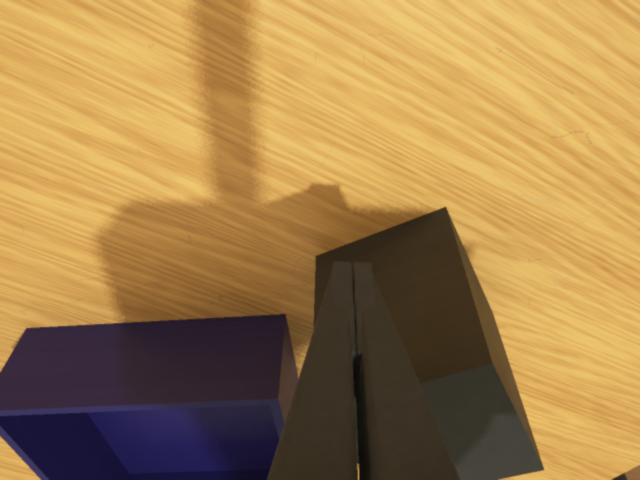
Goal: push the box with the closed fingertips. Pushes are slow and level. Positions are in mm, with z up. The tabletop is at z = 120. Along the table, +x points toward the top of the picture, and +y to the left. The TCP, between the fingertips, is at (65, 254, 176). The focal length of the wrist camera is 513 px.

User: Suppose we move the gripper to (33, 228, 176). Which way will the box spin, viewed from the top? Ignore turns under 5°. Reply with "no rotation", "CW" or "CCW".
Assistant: CW

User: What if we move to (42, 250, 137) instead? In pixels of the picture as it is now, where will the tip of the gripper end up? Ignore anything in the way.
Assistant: (355, 254)

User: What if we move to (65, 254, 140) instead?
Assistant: (346, 207)

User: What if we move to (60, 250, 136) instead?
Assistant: (355, 214)

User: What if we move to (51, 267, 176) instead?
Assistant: (304, 319)
